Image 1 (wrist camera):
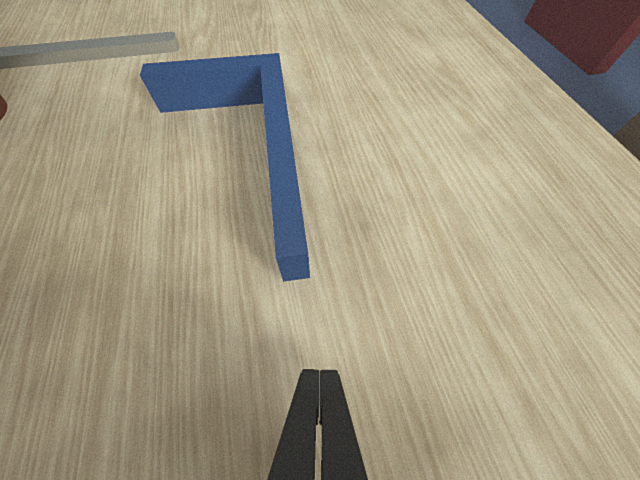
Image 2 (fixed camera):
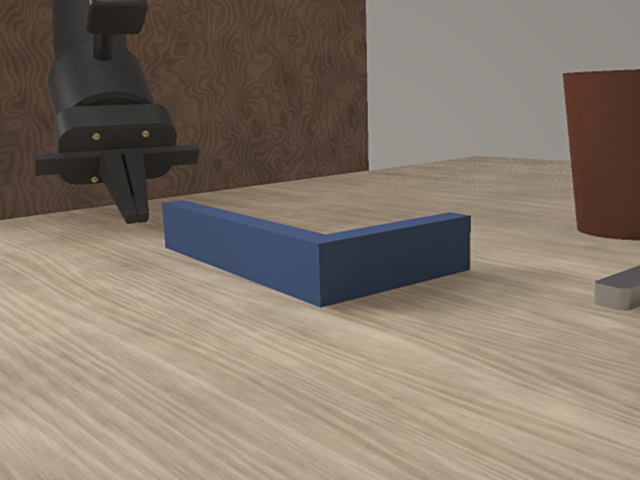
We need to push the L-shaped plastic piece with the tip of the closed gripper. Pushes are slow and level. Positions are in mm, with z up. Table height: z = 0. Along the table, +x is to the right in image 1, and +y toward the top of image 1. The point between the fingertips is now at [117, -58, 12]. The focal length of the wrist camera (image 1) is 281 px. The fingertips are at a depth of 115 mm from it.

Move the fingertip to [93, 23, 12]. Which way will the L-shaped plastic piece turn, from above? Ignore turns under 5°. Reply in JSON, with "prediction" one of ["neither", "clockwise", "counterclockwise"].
{"prediction": "neither"}
